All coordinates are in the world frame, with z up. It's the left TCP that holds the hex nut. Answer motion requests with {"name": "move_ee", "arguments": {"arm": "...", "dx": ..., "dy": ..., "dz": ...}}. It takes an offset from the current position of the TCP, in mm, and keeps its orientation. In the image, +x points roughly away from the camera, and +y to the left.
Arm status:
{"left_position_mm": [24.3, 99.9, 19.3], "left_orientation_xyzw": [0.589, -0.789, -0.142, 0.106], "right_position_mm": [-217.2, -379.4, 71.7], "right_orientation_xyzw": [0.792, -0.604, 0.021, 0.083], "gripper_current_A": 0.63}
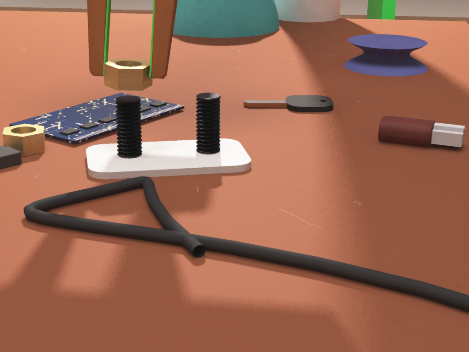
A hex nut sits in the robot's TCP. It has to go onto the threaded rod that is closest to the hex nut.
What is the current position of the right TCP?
[-217.2, -379.4, 71.7]
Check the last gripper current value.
0.63 A
